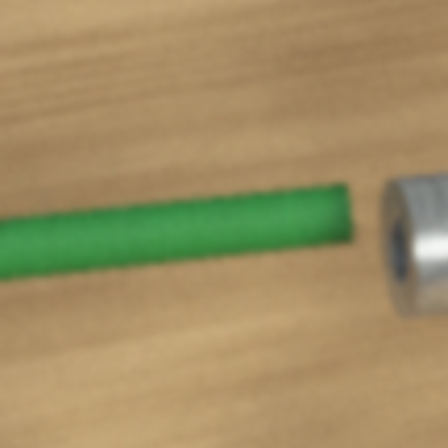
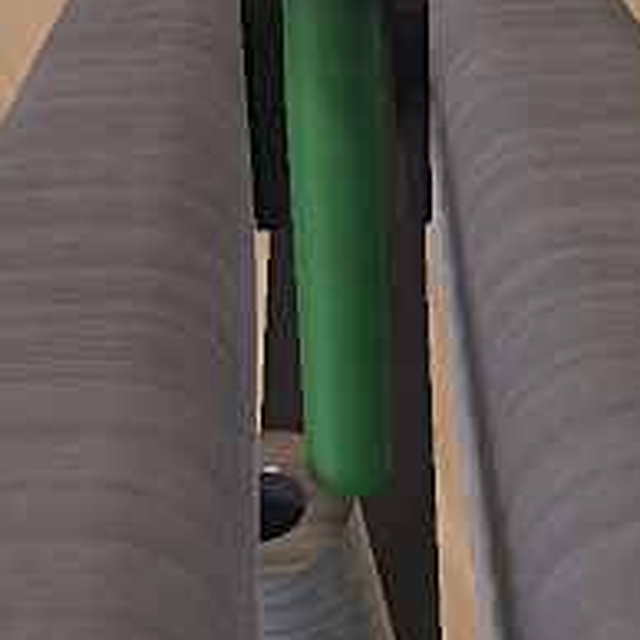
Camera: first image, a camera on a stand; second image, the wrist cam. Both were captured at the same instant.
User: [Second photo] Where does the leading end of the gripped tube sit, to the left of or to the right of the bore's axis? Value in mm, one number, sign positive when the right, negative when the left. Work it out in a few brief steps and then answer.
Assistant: Tip at (349, 466), bore at (261, 503)
Gap along the axis ≈ 3.1 mm
Pushed straight in, it lands at (356, 492)
Its miss has a component of 94.0 px to the right
Scale that way ≈ 12.7 px/mm
Offset = 94.0 / 12.7 = 7.4 mm
=> 7.4

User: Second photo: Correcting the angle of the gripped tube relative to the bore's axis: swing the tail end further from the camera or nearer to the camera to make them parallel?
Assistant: nearer

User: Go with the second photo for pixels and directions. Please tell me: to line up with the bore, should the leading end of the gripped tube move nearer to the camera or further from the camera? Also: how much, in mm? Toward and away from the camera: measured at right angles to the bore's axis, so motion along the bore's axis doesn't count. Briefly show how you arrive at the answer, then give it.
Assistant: The second photo: tip at (349, 466), bore at (261, 503)
The first photo: tip at (350, 213), bore at (398, 249)
Let g be the gap along the axis, d the offset away from the second photo's camera, and s the offset to the right in the second photo
s ≈ 7.4 mm
In the second photo it looks 0.7 mm out along the axis: 0.67 g + 0.74 d - 0.02 s = 0.7
In the first photo it looks 4.5 mm out along the axis: 0.97 g + 0.1 d + 0.23 s = 4.5
Solving: g = 3.1 mm, d = -1.6 mm
=> further, 1.6 mm

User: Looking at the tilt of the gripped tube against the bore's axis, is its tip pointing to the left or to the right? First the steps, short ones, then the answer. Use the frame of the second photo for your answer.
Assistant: Tip at (349, 466)
30 mm back along its center line: (335, 150)
If it were straight, that would be at (274, 180)
The difference has a component of 67.3 px to the right
At about 14.16 px/mm, that's 67.3 / 14.16 = 4.8 mm
Its tail end leans asin(4.8 / 30) = 9° that way, so its tip points to the left
=> left

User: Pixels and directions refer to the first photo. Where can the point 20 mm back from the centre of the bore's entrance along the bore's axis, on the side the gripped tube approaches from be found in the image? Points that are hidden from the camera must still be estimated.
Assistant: (206, 270)

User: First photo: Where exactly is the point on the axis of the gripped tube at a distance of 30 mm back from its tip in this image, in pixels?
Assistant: (60, 243)

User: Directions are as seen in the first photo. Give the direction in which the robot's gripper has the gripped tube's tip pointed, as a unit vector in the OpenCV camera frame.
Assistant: [0.97, -0.10, 0.20]

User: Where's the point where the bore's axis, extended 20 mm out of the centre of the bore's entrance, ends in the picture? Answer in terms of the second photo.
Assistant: (208, 325)

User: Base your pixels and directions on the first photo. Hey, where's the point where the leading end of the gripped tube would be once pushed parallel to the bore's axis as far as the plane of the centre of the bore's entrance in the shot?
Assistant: (378, 210)
